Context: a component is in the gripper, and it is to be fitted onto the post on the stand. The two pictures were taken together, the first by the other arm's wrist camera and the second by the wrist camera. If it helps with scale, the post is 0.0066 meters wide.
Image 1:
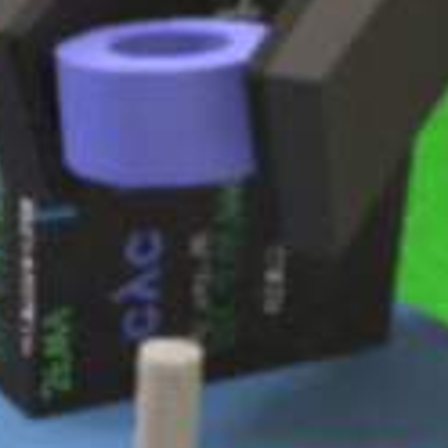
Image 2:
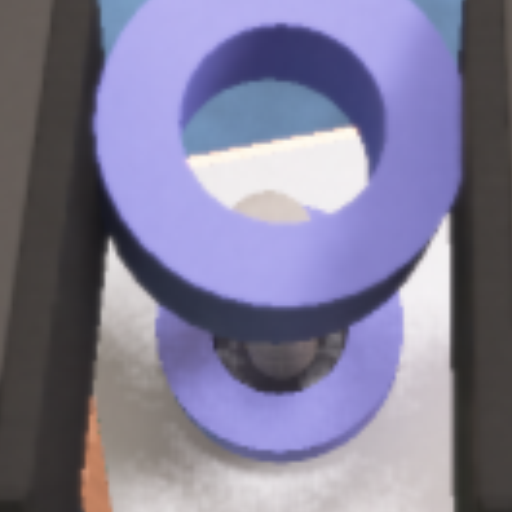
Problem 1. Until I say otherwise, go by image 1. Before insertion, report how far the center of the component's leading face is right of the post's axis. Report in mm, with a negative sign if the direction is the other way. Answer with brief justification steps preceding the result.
Lower end at [176, 153], post at [171, 350]
Gap along the axis ≈ 21.3 mm
Pushed straight on, it lands at [165, 349]
Its miss has a component of 6.0 px left
Scale that way ≈ 9.39 px/mm
Offset = 6.0 / 9.39 = 0.6 mm
Answer: -0.6
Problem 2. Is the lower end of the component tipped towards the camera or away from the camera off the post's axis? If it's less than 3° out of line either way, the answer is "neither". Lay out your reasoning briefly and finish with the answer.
If it were straight, the component would be seen about 75° from end-on
It's seen about 74° from end-on
Its top leans 75 - 74 = 1° towards the camera, so its lower end points away from the camera
Answer: neither
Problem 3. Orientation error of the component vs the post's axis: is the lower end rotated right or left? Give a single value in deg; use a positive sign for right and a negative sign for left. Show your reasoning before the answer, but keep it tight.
Lower end at [176, 153]
10 mm back along its center line: [170, 53]
If it were straight, that would be at [181, 52]
The difference has a component of 11.2 px left
At about 10.32 px/mm, that's 11.2 / 10.32 = 1.1 mm
Its top leans asin(1.1 / 10) = 6° that way, so its lower end points right
Answer: +6
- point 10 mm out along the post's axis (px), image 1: [176, 261]
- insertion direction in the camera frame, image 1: [-0.06, 0.90, 0.44]
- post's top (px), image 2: [268, 235]
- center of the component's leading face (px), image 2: [270, 172]
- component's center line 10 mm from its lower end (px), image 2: [282, 126]
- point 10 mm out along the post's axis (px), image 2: [264, 207]
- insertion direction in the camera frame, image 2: [-0.02, 0.31, 0.95]
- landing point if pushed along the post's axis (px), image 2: [278, 235]
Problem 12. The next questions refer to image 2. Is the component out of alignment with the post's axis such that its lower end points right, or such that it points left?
left
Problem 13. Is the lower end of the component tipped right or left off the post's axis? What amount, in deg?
left, 5°
